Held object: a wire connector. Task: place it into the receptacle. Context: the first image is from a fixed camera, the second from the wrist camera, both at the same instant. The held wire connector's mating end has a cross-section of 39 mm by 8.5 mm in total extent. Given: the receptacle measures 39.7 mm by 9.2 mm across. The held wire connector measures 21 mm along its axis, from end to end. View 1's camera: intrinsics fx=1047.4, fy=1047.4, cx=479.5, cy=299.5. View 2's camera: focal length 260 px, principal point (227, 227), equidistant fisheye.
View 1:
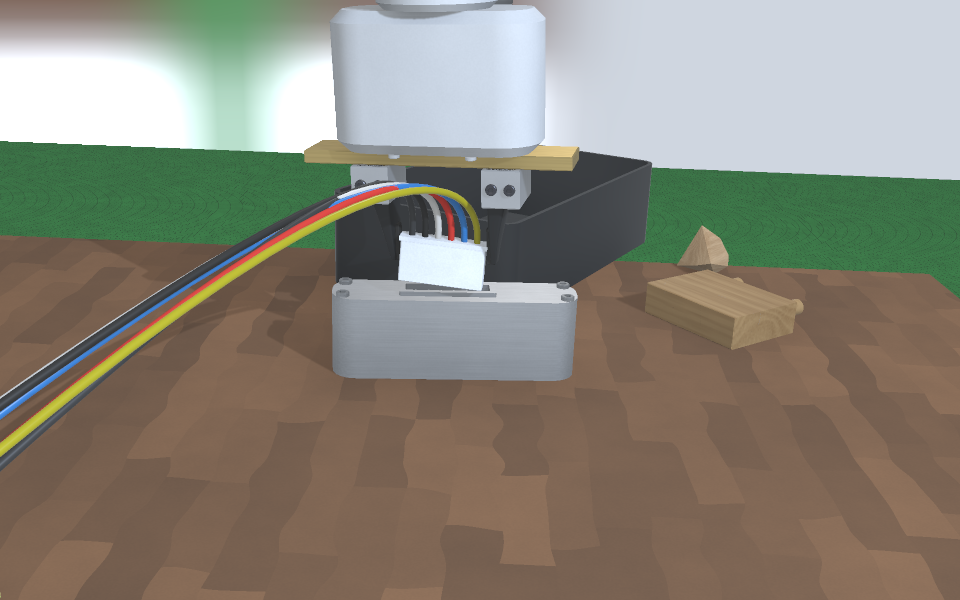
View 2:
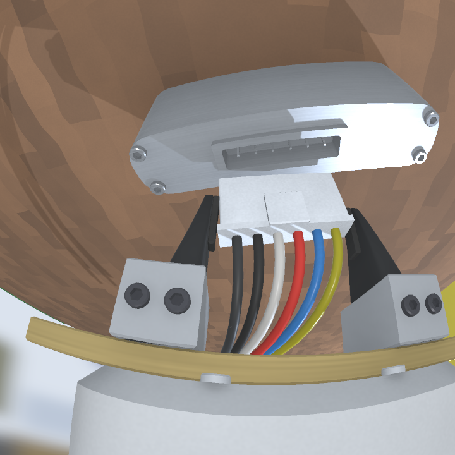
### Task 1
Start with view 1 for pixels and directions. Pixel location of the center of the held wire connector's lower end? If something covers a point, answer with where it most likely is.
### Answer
(440, 283)

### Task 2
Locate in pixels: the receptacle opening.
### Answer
(447, 287)

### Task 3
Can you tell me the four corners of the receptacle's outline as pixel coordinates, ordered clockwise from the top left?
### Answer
(405, 283), (489, 284), (490, 291), (405, 289)

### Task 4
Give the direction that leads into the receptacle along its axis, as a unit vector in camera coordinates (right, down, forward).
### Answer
[-0.04, 0.94, 0.34]

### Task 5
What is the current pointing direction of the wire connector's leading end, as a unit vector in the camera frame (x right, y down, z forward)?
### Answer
[-0.10, 0.94, 0.33]

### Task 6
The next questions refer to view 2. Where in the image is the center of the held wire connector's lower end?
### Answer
(275, 183)

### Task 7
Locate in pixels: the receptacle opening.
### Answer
(282, 152)

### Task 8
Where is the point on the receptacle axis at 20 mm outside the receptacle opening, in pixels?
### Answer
(291, 196)

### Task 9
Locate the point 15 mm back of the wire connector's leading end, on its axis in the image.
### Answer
(284, 217)

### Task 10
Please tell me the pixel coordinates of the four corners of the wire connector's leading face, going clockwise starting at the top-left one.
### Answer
(218, 177), (331, 171), (326, 189), (220, 195)

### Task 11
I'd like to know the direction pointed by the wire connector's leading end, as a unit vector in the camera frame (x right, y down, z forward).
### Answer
[-0.05, -0.80, 0.59]

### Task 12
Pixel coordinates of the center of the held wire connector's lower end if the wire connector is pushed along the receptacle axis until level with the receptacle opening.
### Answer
(274, 173)

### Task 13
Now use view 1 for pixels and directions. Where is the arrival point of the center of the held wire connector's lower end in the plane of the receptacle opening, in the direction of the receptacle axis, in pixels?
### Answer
(440, 293)

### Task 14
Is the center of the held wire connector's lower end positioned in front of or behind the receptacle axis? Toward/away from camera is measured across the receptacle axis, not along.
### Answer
In front

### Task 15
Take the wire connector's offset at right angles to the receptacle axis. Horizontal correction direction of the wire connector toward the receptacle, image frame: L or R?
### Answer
R

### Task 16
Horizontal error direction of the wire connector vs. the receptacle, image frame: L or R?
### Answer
L

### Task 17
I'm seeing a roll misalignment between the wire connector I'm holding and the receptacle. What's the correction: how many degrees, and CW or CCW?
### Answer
9° CCW

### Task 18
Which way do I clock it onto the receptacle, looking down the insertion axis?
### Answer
Counterclockwise

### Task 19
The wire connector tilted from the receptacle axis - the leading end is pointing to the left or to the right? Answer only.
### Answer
Left

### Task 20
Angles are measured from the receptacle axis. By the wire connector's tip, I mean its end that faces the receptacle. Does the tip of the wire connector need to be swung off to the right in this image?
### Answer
Yes.

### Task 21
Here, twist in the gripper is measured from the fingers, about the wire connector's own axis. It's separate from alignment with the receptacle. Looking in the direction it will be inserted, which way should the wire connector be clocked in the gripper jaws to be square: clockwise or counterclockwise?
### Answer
Clockwise

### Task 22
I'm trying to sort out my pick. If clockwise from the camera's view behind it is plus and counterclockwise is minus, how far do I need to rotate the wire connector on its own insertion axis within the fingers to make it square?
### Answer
6°

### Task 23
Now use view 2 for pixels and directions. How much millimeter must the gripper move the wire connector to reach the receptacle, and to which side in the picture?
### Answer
4.2 mm to the right

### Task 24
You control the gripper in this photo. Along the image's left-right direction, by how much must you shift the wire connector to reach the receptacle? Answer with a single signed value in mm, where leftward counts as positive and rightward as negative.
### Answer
-4.2 mm
